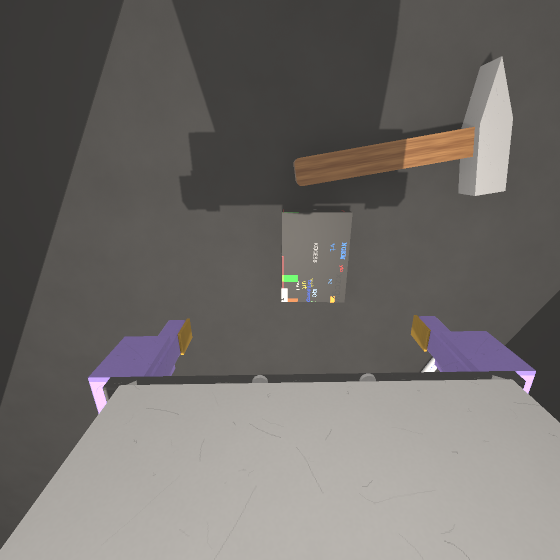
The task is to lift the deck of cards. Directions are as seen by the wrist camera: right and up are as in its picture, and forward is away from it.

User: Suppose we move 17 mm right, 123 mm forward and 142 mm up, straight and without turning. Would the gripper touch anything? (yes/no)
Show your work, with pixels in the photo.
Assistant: Path of the gripper's tip: [301, 326] to [310, 149]
Height above the table: 173 mm to 7 mm
After 175 mm, a finger hits the hammer at [371, 161].
Answer: yes
